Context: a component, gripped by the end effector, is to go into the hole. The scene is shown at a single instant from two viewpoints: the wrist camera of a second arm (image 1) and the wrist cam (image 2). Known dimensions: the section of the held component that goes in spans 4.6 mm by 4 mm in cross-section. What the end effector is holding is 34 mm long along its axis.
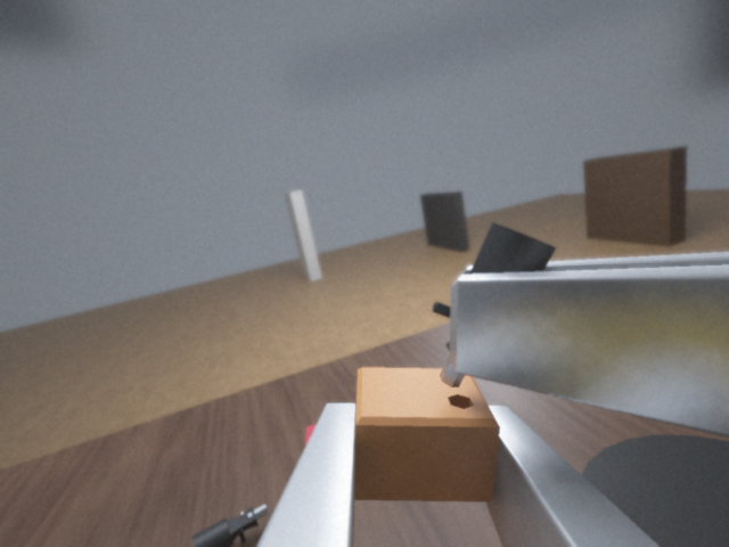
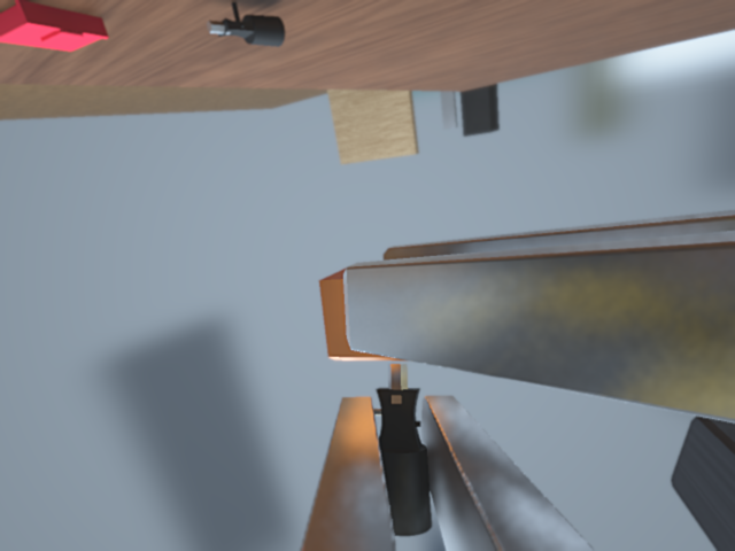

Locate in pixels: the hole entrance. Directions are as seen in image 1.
(460, 401)
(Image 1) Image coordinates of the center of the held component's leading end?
(448, 381)
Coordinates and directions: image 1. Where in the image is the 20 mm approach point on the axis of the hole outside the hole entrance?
(468, 310)
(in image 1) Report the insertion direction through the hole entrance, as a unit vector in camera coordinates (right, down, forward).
[-0.02, 0.97, 0.23]
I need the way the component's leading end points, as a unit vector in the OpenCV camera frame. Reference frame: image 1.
[-0.37, 0.90, 0.22]
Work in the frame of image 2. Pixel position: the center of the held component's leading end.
(397, 363)
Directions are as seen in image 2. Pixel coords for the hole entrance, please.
(399, 352)
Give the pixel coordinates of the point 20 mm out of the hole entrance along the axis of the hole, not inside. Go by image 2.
(407, 433)
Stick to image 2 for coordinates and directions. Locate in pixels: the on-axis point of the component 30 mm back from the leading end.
(400, 504)
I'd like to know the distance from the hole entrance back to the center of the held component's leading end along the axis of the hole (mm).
3.7 mm
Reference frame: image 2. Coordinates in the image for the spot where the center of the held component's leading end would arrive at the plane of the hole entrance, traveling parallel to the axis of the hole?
(396, 348)
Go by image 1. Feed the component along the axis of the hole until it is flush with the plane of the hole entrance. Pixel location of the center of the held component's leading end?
(447, 397)
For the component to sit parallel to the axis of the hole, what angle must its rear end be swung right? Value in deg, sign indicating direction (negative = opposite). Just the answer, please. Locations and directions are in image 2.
4
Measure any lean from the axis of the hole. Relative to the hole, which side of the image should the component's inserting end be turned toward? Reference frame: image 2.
Left
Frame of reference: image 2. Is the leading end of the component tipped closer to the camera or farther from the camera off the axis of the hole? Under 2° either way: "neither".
Farther
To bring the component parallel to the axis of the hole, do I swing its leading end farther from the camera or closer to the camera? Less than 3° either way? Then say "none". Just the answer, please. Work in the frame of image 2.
Closer
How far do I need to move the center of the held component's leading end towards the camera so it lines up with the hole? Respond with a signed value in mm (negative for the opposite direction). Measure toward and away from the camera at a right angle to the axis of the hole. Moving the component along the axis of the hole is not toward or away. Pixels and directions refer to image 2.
2.7
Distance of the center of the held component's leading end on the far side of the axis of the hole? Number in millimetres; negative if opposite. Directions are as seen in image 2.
2.7
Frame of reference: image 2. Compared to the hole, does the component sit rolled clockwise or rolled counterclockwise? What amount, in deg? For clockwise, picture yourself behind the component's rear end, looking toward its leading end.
Counterclockwise, 1°
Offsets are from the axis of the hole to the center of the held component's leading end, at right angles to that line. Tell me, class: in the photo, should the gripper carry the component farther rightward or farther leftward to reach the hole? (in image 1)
It should carry it farther rightward.
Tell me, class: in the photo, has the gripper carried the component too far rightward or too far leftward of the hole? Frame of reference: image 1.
It has carried it too far leftward.
